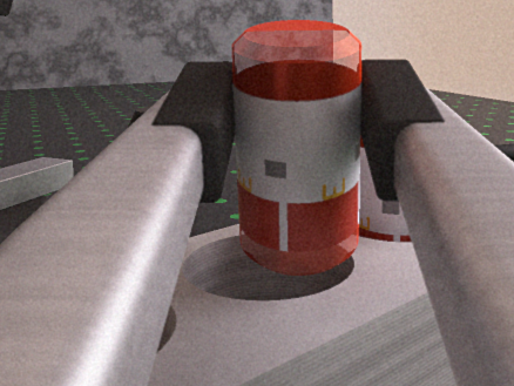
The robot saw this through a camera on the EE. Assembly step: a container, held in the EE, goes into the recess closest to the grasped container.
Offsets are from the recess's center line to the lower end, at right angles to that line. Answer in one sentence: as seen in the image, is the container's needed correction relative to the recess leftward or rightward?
Its needed correction is leftward.

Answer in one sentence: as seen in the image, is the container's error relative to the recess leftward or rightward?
Its error is rightward.

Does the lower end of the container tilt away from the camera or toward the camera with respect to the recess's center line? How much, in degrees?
Away, 14°

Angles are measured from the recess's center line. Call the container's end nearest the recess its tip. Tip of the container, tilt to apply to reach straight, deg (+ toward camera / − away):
14°
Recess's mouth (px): [268, 261]
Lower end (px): [299, 245]
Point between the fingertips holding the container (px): [297, 91]
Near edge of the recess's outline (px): [266, 300]
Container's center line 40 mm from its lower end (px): [296, 37]
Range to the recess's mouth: 12.0 cm
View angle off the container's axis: 56°
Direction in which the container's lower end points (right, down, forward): [0.02, 0.96, 0.27]
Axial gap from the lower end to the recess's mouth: 3.0 mm
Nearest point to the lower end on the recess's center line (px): [268, 245]
